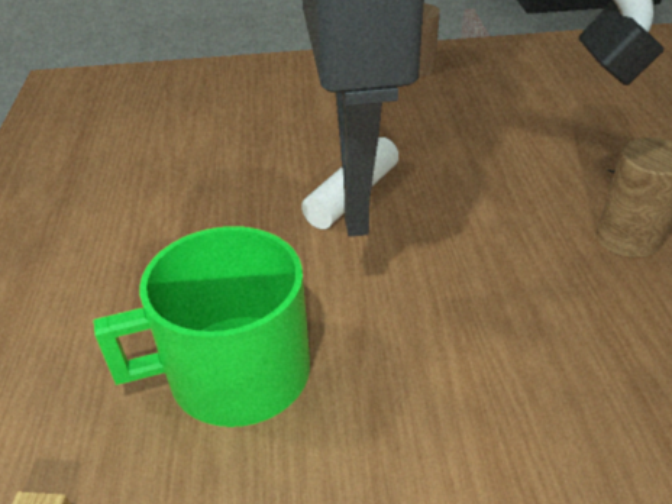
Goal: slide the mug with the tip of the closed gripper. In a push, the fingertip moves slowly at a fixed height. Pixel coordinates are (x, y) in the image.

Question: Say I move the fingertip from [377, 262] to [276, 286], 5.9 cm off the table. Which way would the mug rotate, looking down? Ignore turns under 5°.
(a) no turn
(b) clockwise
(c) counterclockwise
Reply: a

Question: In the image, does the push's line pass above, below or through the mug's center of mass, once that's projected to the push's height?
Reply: Through it

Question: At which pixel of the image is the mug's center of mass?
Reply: [223, 336]

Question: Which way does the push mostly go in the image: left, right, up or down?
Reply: left
